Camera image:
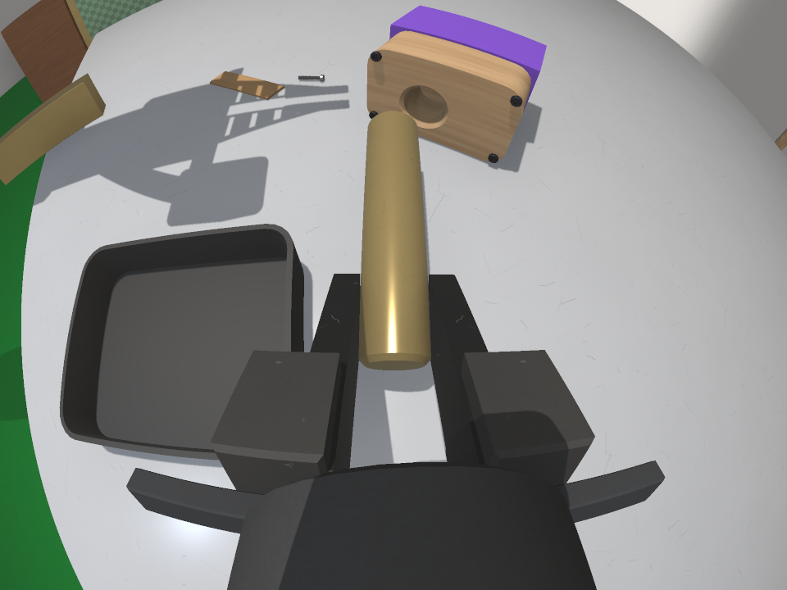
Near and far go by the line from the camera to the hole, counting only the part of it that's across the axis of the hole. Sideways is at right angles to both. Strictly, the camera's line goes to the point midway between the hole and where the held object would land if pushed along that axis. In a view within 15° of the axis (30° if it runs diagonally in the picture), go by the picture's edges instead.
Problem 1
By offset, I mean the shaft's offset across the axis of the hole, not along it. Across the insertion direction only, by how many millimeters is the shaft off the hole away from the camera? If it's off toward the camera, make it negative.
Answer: -4 mm

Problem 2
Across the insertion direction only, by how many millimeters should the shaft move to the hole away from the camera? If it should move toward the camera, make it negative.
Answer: +4 mm

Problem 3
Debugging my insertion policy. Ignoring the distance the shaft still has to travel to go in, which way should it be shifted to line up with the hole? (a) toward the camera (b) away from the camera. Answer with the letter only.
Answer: b

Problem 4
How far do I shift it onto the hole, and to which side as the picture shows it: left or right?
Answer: 7 mm to the right

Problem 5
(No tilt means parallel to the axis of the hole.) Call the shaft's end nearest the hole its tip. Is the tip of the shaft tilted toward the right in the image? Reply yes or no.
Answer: no

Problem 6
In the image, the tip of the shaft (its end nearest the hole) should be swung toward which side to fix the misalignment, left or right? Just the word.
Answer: right

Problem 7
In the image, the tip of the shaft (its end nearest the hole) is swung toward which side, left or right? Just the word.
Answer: left
